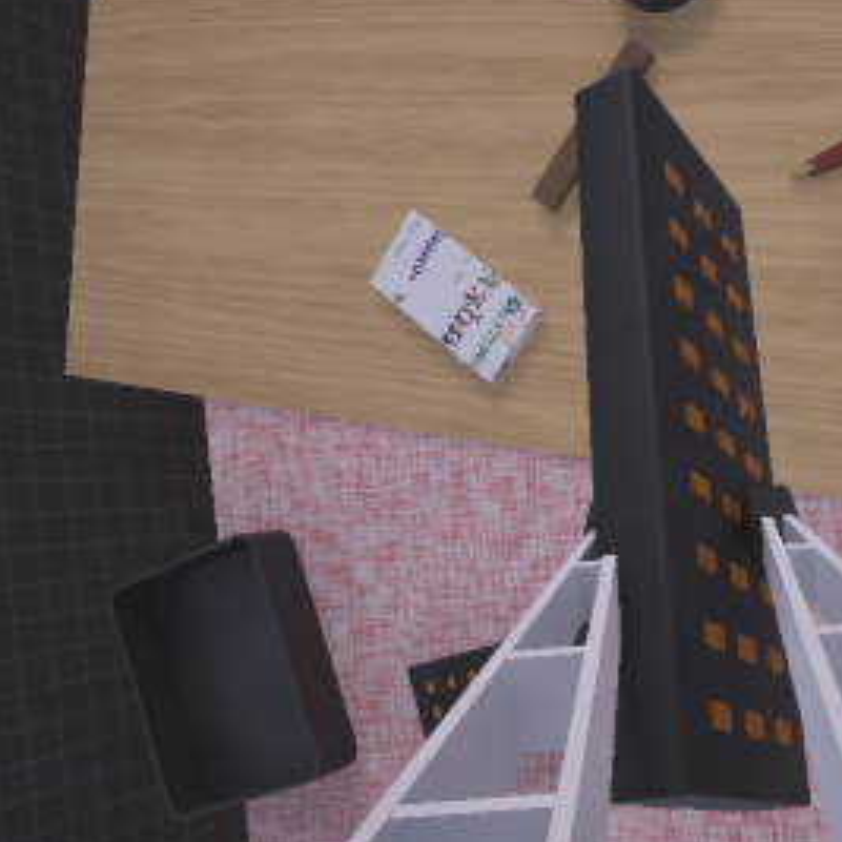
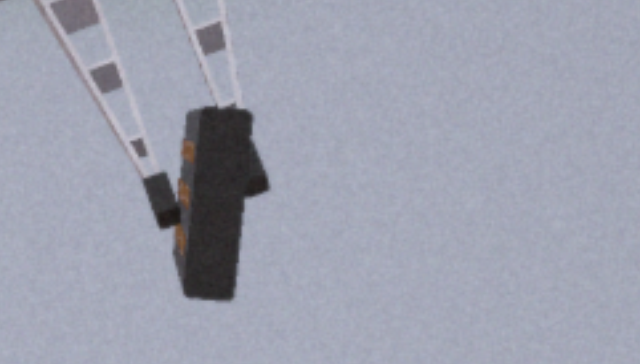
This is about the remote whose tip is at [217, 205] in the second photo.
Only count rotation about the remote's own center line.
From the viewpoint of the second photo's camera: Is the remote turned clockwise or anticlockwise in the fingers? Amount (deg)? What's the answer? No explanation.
25 degrees clockwise
